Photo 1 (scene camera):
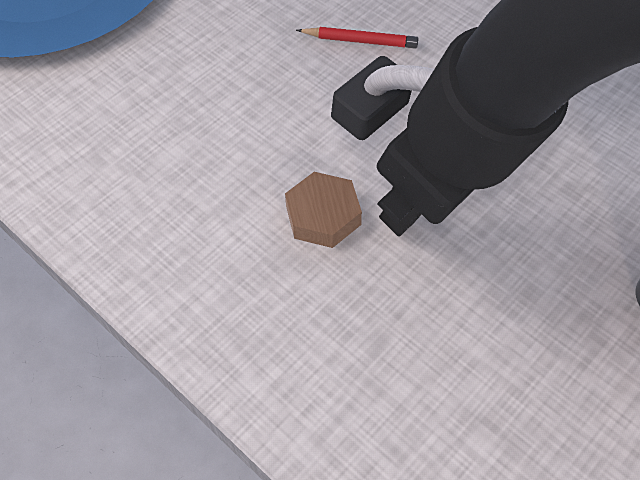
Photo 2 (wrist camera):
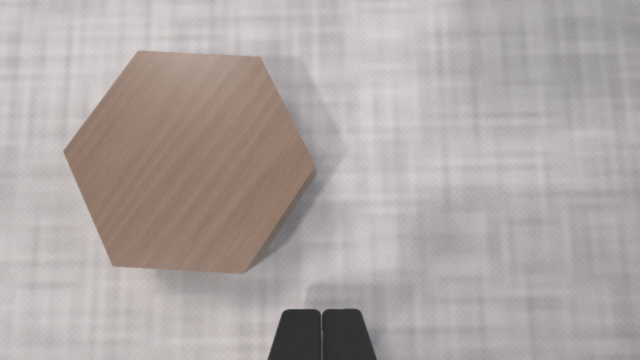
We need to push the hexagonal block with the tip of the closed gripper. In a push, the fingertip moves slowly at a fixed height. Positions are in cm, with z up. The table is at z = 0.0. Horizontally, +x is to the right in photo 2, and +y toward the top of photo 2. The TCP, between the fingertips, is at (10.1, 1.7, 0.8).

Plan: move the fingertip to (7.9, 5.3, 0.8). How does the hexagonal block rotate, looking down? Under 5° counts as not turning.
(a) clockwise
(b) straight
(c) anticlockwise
b
